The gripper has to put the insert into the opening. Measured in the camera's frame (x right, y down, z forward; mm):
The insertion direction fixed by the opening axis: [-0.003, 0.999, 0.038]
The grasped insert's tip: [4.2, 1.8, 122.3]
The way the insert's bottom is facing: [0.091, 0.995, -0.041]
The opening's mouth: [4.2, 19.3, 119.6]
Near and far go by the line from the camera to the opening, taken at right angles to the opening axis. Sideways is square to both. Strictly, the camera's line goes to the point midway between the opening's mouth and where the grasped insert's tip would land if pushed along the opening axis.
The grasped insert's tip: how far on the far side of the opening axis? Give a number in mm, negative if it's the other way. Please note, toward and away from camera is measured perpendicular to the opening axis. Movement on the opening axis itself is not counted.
3.4
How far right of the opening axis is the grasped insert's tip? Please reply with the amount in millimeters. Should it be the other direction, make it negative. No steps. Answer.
-0.2
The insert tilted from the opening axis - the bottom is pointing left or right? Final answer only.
Right
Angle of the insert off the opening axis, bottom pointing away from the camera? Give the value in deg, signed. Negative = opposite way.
-4
